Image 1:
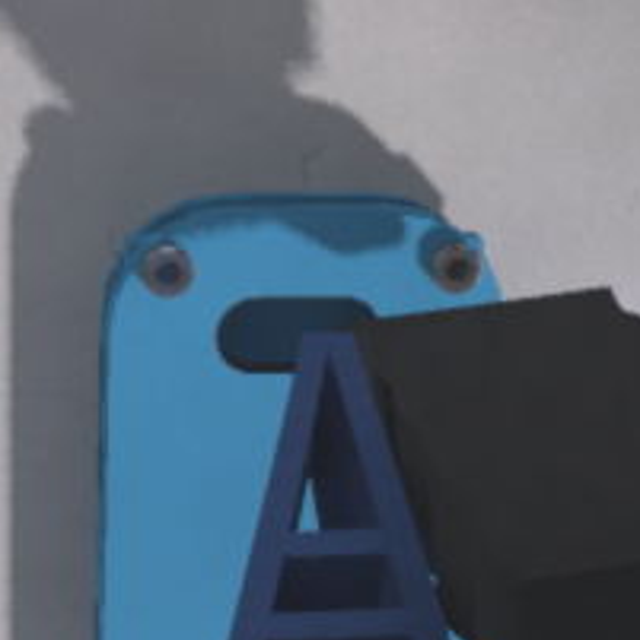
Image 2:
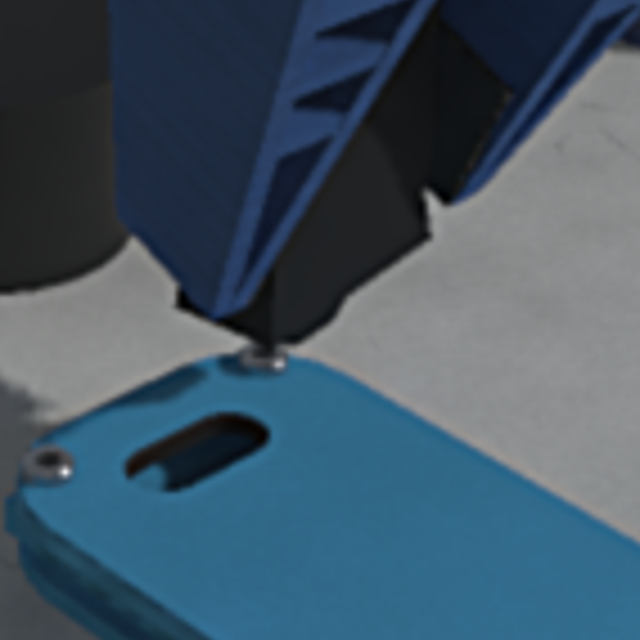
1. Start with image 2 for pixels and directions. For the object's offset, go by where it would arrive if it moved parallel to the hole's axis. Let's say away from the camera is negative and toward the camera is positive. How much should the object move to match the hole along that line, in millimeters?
+10.4 mm

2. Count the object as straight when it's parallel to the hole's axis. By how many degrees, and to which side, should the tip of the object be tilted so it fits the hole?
3° to the left

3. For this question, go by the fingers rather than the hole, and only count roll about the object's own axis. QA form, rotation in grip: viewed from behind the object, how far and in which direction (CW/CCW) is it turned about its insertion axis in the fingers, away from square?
7° CCW

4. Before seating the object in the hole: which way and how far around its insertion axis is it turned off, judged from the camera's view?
counterclockwise 7°

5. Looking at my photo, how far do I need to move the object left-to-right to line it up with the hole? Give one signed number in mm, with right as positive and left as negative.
-9.3 mm

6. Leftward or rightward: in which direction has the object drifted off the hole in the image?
Rightward
